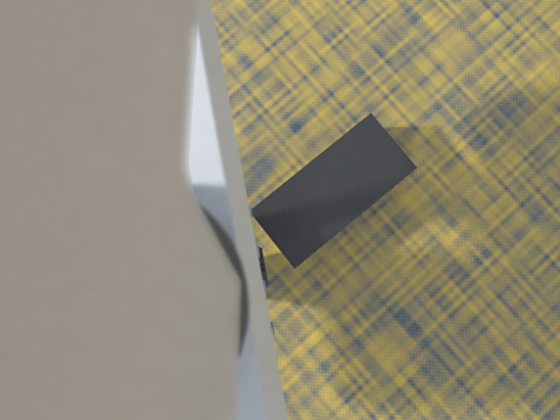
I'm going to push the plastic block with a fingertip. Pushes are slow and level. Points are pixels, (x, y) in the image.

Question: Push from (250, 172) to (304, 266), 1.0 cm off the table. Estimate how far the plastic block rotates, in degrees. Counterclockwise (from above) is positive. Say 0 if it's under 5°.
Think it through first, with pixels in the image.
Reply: In the image, it goes mostly down.
The center of mass is at (333, 192).
The push's line passes left of the center of mass.
Pushing down, left of the center of mass, turns it counterclockwise.
Answer: 53
